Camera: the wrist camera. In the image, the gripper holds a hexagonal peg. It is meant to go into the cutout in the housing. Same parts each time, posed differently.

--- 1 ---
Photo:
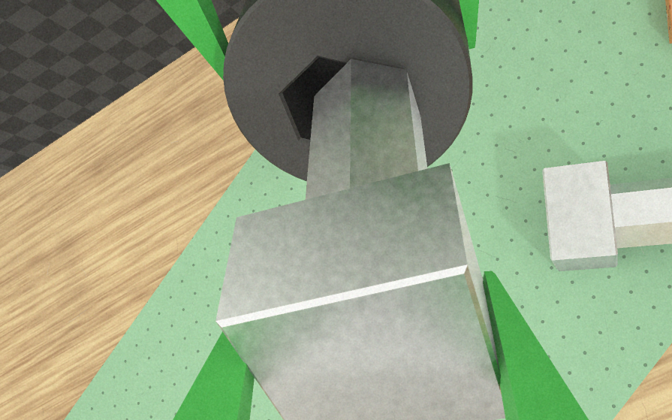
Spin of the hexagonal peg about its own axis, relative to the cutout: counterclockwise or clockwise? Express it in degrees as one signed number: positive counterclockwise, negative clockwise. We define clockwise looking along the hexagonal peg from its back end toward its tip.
1

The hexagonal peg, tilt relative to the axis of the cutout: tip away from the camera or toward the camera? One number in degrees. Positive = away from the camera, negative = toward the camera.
1

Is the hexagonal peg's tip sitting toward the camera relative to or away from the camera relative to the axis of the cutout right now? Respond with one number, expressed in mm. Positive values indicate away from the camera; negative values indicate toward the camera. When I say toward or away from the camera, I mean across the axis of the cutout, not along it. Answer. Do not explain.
-3.5
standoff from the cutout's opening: 1.4 mm

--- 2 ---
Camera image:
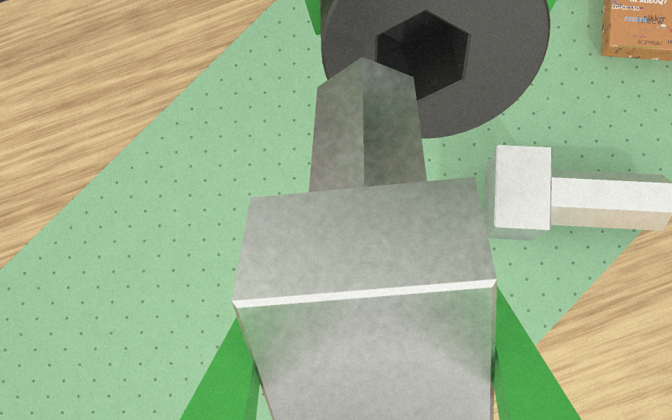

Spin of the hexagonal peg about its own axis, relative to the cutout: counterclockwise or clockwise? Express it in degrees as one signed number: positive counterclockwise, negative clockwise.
7

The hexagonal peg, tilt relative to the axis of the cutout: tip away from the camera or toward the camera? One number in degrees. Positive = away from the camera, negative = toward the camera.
5

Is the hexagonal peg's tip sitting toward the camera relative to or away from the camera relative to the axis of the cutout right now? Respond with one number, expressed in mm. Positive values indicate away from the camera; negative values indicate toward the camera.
-5.3
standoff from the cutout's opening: 28.9 mm
